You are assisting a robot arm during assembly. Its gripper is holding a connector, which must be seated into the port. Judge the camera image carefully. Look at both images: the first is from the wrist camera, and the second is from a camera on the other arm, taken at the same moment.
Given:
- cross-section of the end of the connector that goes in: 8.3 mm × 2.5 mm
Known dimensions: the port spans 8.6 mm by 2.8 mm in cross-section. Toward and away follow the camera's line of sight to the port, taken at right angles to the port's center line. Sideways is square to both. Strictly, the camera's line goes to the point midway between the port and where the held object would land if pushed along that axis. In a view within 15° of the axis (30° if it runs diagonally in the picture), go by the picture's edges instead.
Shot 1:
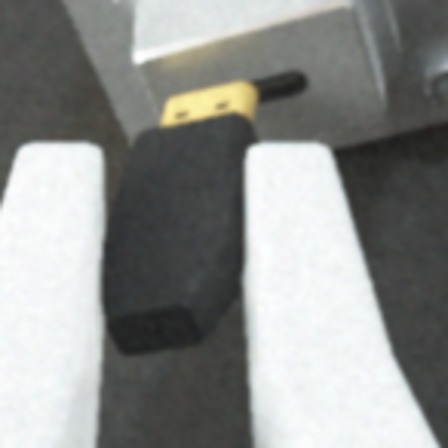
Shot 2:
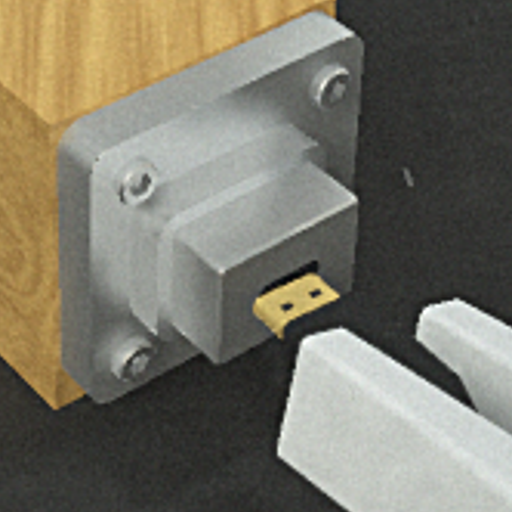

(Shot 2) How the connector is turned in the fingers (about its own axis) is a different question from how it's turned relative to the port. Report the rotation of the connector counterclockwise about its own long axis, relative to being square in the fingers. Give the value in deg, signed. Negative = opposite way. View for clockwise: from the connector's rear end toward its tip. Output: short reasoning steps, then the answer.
Across its tip, its midline runs from x=252, y=308 to x=316, y=278
Square in the fingers, that would run from x=253, y=296 to x=315, y=290
So it's rolled about 21° counterclockwise
So: 21
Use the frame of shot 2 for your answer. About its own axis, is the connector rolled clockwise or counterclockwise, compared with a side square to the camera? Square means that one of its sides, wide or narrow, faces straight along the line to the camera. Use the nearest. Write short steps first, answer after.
Across its tip, its midline runs from x=252, y=308 to x=316, y=278
Square to the camera, that would run from x=258, y=322 to x=310, y=264
So it's rolled about 33° clockwise
So: clockwise
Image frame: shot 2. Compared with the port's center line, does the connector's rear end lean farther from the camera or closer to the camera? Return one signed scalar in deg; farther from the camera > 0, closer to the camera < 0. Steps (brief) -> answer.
If it were straight, the connector would be seen about 57° from end-on
It's seen about 48° from end-on
Its rear end leans 57 - 48 = 9° closer to the camera, so its tip points farther from the camera
So: -9
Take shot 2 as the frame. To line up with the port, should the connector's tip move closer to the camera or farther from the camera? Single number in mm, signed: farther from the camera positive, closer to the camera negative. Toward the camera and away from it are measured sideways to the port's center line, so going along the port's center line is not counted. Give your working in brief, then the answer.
Shot 2: tip at x=284, y=293, port at x=289, y=282
Shot 1: tip at x=212, y=100, port at x=262, y=91
Let g be the gap along the axis, d the offset away from shot 2's camera, and s the offset downward in shot 2
s ≈ 1.2 mm
In shot 2 it looks 0.3 mm out along the axis: 0.84 g + 0.55 d = 0.3
In shot 1 it looks -4.4 mm across the axis (right is positive): 0.78 d - 0.63 s = -4.4
Solving: g = 3.4 mm, d = -4.7 mm
So: 4.7
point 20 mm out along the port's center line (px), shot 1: x=268, y=245
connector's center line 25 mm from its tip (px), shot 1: x=165, y=287
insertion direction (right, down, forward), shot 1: [0.01, -0.71, 0.70]
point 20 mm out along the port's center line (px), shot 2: x=414, y=388
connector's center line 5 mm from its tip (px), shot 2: x=311, y=317
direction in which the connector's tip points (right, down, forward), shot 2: [-0.53, -0.39, 0.75]
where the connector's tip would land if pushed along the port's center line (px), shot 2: x=263, y=275
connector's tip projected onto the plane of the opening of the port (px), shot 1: x=211, y=76
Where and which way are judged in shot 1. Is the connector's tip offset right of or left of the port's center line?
left
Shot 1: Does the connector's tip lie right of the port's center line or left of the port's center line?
left
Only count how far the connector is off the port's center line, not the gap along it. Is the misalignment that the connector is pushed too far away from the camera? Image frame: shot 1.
No
